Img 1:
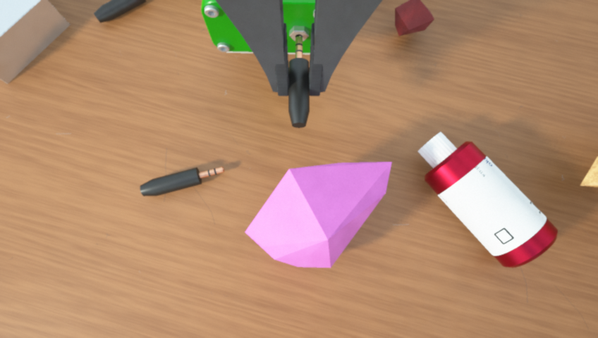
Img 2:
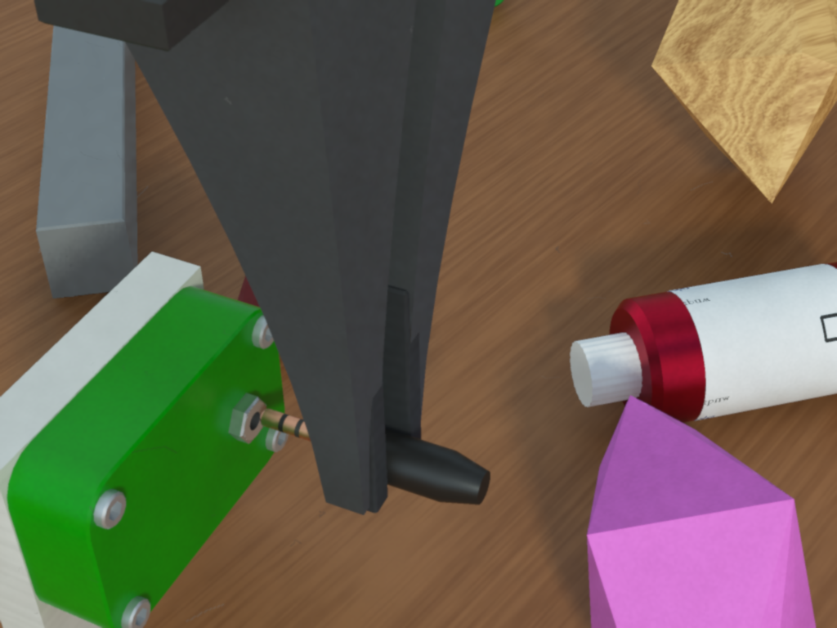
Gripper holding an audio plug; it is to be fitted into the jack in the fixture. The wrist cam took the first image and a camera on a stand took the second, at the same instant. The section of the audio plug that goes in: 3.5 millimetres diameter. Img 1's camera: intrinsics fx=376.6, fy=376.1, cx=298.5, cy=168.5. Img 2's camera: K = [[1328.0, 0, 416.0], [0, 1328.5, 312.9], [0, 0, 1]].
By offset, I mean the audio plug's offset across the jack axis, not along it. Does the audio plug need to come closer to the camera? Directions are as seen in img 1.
No.
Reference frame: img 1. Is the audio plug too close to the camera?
Yes.
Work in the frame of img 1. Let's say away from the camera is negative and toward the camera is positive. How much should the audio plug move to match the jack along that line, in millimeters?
-2.1 mm
